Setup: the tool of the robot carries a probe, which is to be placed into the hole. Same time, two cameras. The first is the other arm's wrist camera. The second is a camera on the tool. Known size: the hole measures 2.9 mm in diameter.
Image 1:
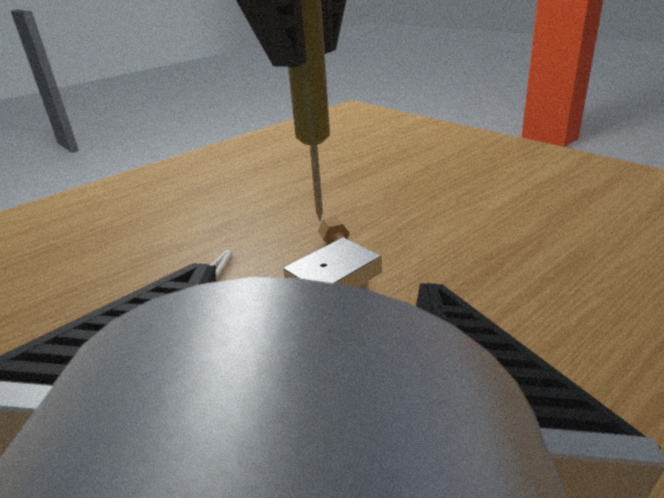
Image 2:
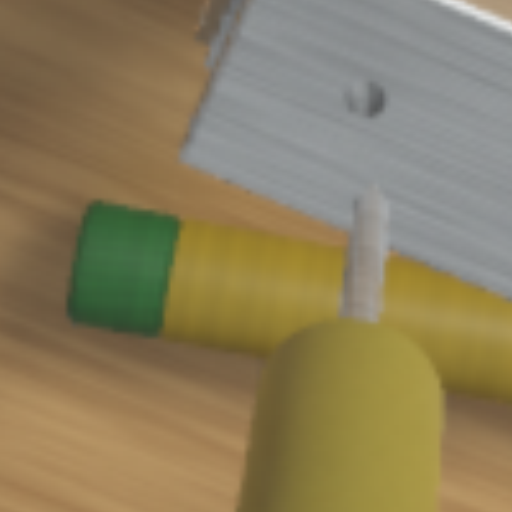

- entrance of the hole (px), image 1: (323, 265)
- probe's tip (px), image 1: (320, 221)
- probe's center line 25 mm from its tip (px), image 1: (314, 150)
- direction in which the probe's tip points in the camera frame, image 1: [0.06, 0.86, 0.51]
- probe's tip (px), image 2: (373, 186)
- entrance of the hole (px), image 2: (366, 98)
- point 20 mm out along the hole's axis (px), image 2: (350, 213)
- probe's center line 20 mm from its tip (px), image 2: (358, 322)
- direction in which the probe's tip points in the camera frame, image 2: [0.04, -0.49, 0.87]
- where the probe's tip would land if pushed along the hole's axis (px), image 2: (384, 93)
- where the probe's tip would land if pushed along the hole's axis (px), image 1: (324, 263)
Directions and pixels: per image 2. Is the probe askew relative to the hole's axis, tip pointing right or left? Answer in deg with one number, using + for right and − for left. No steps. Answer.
-0.2
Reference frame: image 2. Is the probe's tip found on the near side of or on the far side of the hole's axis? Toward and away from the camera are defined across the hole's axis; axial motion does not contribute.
near side
